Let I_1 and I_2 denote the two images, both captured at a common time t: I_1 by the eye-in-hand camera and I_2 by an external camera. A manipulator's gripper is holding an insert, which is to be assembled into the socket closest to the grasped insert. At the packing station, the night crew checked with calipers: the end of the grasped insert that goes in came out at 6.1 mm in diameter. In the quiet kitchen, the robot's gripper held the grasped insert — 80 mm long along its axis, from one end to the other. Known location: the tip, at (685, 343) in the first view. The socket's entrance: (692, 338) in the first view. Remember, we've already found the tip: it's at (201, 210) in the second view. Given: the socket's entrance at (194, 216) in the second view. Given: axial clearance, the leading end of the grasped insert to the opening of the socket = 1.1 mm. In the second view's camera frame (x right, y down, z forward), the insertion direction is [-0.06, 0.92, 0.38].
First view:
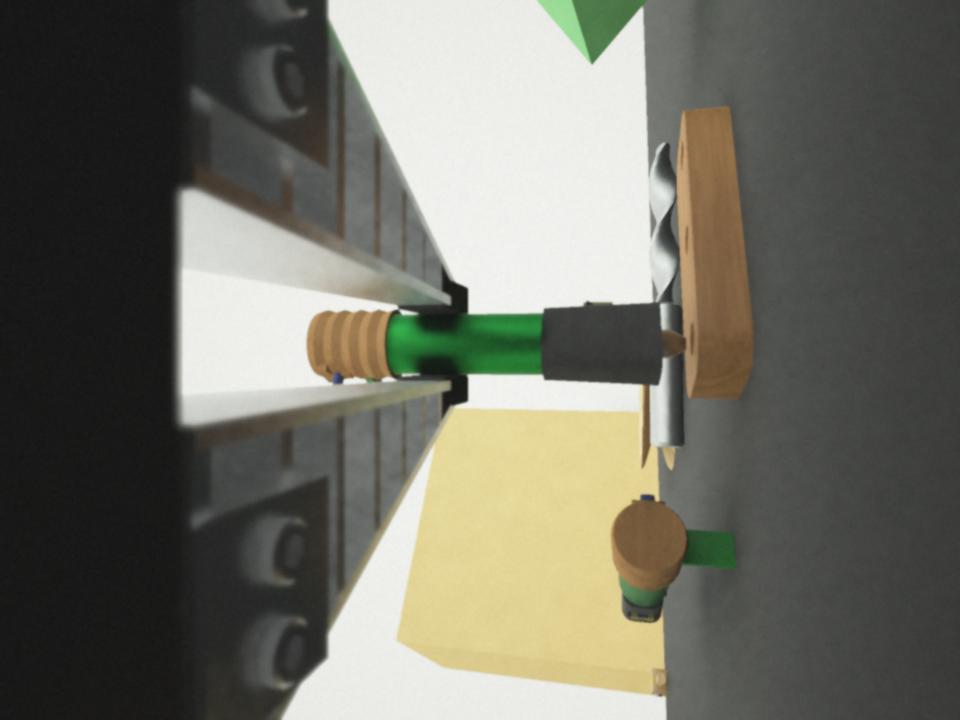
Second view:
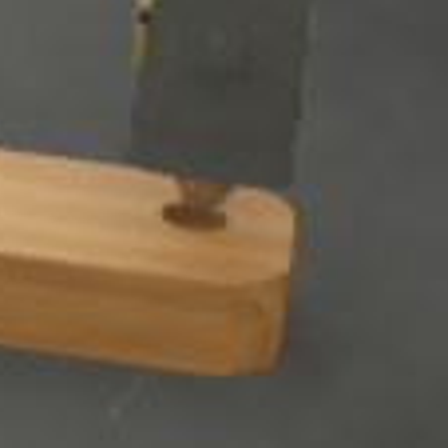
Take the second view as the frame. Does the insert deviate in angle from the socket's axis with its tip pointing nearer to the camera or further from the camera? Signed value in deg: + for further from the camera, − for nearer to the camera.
-3

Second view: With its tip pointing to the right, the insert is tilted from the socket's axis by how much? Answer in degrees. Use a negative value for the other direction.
-1

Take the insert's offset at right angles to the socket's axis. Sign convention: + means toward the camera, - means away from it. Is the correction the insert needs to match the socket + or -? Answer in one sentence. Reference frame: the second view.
The correction is -.

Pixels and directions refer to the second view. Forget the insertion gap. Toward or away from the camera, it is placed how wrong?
Too much toward the camera
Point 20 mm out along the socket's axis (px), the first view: (592, 339)
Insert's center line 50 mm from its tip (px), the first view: (449, 344)
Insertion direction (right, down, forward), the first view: [0.97, 0.00, -0.24]
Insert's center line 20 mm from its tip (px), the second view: (231, 12)
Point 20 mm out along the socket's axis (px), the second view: (220, 21)
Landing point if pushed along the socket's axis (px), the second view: (199, 221)
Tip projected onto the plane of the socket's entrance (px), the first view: (691, 343)

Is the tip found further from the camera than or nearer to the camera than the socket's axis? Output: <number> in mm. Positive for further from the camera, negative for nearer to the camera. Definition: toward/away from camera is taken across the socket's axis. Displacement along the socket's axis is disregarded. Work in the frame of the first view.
0.8

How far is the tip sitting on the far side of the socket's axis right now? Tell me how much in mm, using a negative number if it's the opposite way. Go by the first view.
0.8
